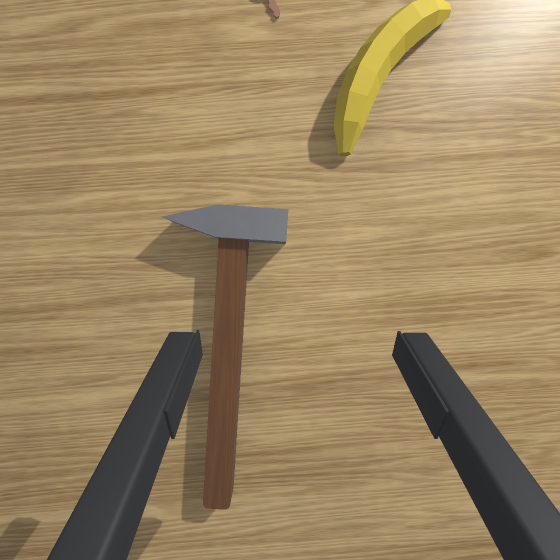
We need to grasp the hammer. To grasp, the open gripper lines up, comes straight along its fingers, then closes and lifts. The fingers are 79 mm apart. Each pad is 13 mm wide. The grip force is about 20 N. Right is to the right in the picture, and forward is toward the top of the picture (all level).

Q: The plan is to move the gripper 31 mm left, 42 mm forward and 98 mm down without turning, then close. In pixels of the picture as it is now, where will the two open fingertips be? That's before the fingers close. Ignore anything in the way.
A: (193, 252) and (300, 253)

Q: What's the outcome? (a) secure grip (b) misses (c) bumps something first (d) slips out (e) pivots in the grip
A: b

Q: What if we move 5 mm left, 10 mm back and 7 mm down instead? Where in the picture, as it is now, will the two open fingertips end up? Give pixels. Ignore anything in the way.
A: (194, 361) and (377, 361)

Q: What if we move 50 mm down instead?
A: (224, 320) and (359, 320)

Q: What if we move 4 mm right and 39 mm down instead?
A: (227, 324) and (372, 324)

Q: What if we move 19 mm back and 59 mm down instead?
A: (226, 348) and (355, 348)

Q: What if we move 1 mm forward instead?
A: (201, 340) and (394, 340)

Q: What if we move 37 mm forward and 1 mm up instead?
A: (199, 252) and (397, 253)

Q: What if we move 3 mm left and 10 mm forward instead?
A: (193, 318) and (387, 319)

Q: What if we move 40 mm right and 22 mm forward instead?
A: (299, 289) and (493, 290)
